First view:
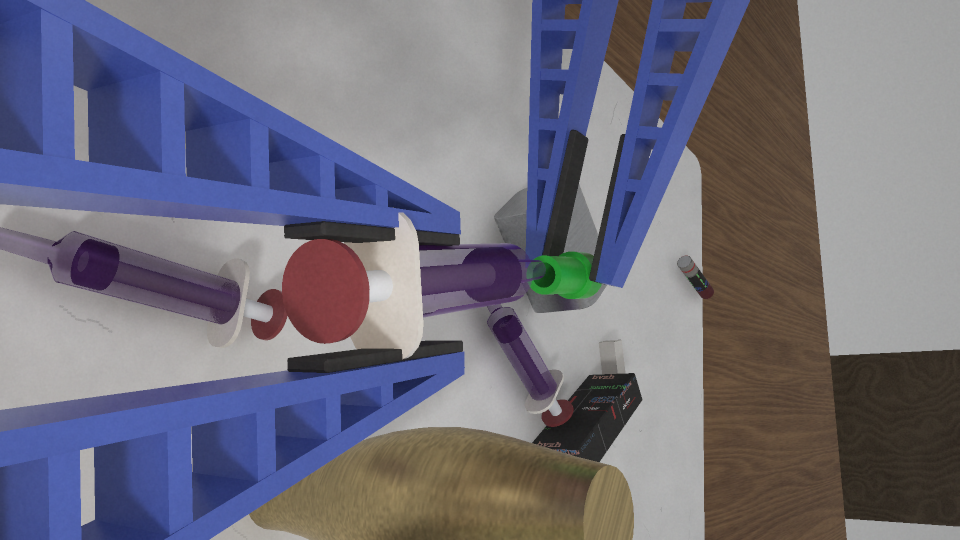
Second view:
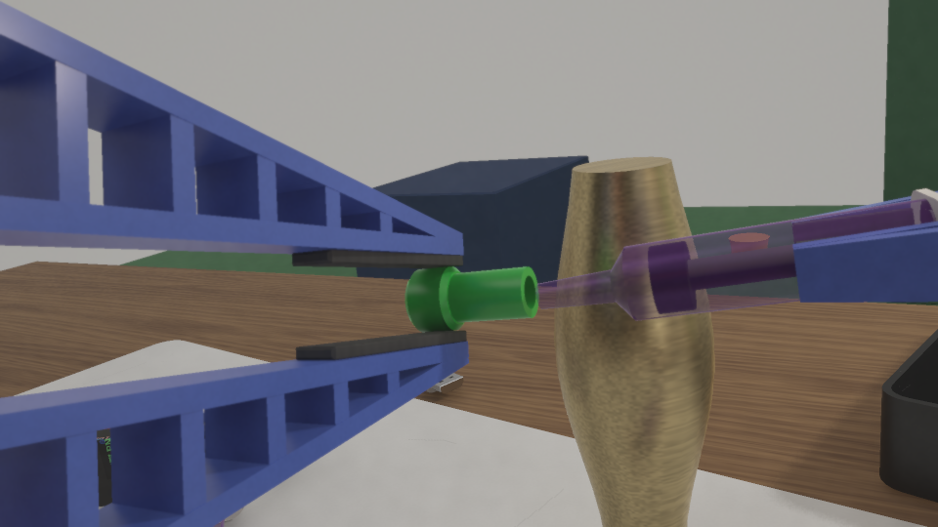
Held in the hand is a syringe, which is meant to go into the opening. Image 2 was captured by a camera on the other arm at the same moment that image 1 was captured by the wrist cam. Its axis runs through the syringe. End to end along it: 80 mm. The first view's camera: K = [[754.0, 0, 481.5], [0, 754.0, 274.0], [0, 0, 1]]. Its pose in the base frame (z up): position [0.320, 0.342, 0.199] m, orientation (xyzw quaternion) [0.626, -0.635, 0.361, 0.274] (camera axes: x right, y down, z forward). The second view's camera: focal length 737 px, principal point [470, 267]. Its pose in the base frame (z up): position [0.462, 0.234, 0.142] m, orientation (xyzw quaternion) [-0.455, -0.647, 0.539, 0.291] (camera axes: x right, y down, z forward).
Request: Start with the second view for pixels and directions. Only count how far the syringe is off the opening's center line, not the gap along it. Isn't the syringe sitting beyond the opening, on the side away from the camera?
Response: No

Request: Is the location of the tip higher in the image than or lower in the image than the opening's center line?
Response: Lower

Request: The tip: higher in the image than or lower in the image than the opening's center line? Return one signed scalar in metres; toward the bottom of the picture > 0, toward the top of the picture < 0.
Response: 0.0009

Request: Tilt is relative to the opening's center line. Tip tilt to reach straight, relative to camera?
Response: 2° away from the camera.

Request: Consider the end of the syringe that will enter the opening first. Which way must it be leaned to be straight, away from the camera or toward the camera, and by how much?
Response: Away from the camera, 2°

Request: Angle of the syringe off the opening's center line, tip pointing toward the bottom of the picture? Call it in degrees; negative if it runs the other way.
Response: 4

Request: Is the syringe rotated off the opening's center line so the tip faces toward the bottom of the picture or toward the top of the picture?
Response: Down
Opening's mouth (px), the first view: [543, 275]
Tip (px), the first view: [537, 269]
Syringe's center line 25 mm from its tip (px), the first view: [489, 274]
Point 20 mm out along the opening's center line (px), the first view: [503, 274]
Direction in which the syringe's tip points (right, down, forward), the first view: [0.48, -0.05, 0.88]
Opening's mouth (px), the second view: [530, 292]
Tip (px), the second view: [540, 296]
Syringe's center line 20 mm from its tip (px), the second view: [648, 281]
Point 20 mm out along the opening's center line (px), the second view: [636, 283]
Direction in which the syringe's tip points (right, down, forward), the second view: [-0.92, 0.15, 0.37]
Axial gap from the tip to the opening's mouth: 0.0023 m
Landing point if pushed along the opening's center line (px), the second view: [528, 297]
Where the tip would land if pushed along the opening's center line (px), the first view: [541, 269]

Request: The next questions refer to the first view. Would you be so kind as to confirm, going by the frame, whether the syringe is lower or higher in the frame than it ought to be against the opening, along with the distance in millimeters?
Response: Higher, 1.3 mm

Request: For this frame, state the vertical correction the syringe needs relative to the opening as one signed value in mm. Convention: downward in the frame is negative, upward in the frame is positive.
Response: -1.3 mm

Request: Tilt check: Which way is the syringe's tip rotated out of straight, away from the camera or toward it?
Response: The tip is rotated 3° away from the camera.

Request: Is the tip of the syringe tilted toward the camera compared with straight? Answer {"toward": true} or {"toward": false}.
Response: {"toward": false}

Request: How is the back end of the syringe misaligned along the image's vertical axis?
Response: Tilted down

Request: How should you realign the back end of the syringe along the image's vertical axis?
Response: Tilt it up
